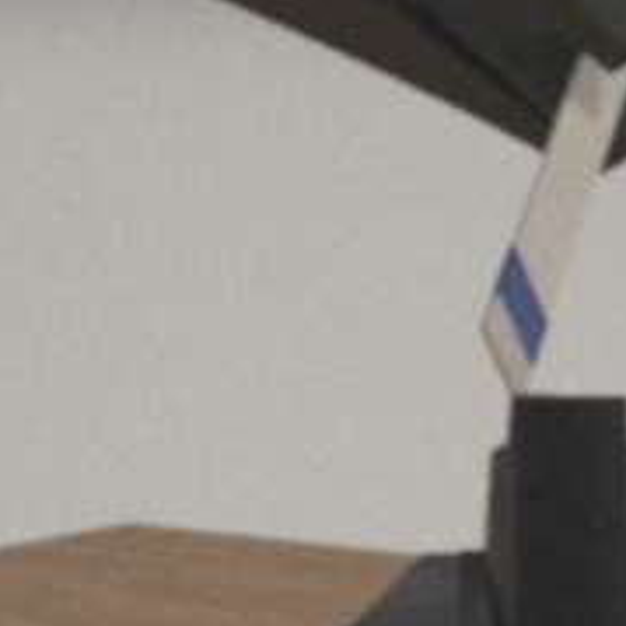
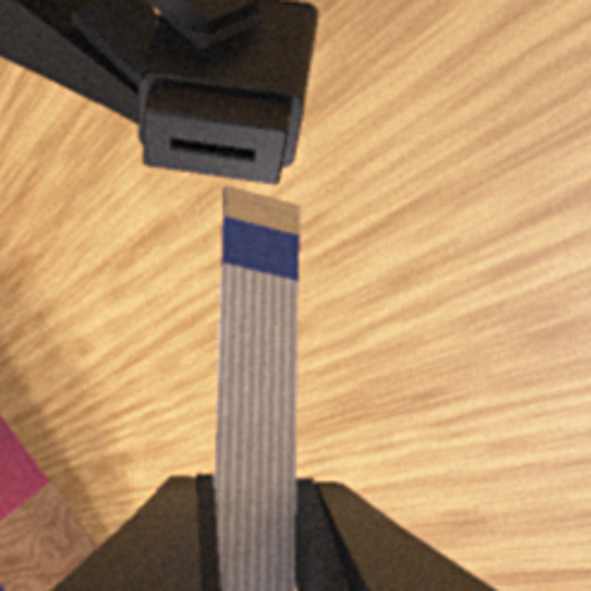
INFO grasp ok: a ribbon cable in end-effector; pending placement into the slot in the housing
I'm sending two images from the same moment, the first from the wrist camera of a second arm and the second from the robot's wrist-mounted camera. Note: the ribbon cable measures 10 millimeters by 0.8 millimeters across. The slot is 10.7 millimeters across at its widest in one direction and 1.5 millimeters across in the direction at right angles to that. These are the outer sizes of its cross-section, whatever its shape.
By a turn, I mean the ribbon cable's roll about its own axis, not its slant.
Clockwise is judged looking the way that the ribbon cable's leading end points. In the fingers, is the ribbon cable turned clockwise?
yes
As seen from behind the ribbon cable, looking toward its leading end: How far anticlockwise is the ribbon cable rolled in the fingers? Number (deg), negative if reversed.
-23
